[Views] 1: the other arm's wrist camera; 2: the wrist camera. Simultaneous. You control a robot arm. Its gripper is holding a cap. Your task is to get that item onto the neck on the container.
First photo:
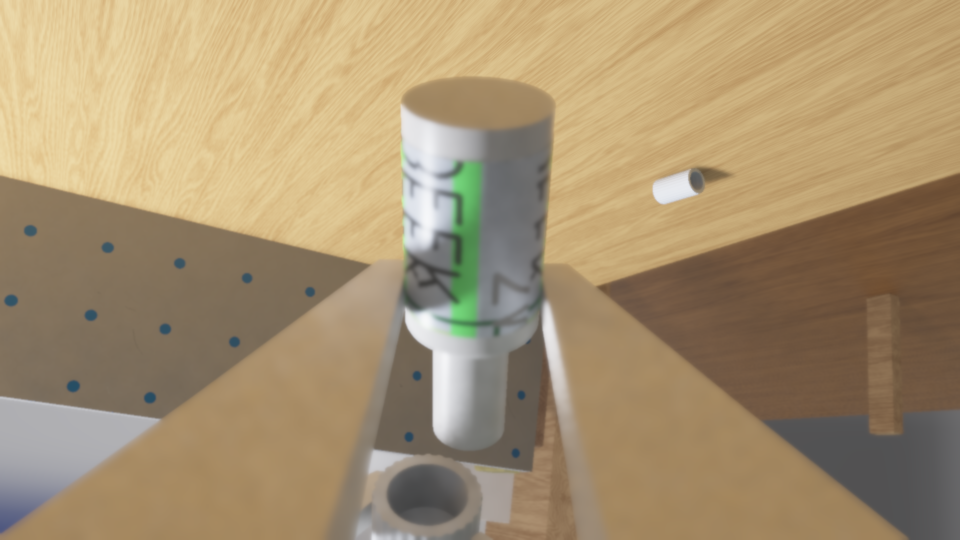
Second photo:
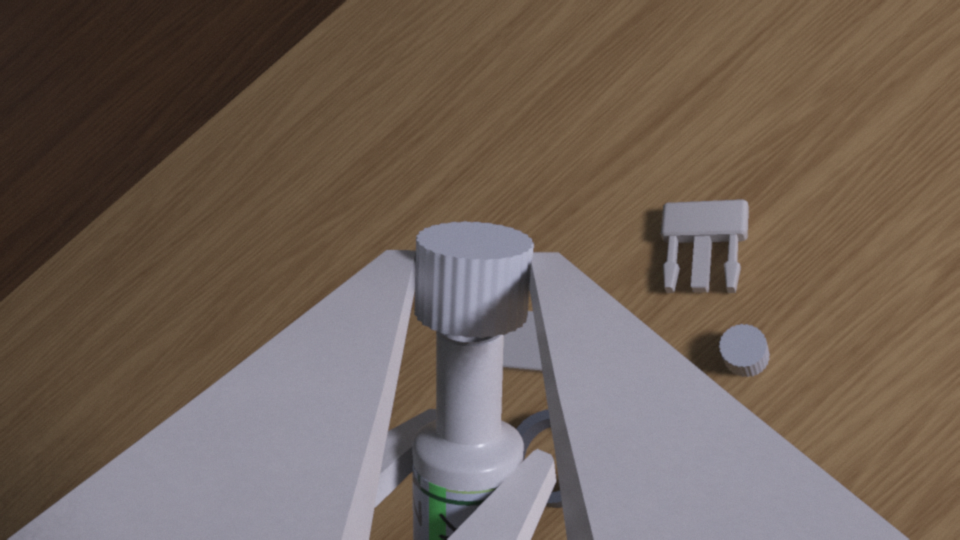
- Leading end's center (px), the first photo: (427, 493)
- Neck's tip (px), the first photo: (468, 426)
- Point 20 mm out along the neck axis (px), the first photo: (466, 516)
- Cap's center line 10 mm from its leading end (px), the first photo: (425, 538)
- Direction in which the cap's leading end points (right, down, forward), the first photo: [0.07, -0.85, -0.52]
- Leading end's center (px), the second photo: (470, 313)
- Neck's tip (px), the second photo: (469, 330)
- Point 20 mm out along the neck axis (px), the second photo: (471, 211)
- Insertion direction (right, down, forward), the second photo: [-0.02, 0.94, 0.33]
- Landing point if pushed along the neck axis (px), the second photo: (470, 356)
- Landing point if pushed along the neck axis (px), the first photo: (427, 459)
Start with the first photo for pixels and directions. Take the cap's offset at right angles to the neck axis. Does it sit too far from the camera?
No.
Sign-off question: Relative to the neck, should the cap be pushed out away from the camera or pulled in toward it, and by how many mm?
Out away from the camera, 7.2 mm
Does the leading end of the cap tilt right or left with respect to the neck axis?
Right
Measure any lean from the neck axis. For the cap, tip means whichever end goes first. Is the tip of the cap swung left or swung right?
It's swung right.
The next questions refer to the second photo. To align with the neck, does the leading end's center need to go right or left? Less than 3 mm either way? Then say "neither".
neither
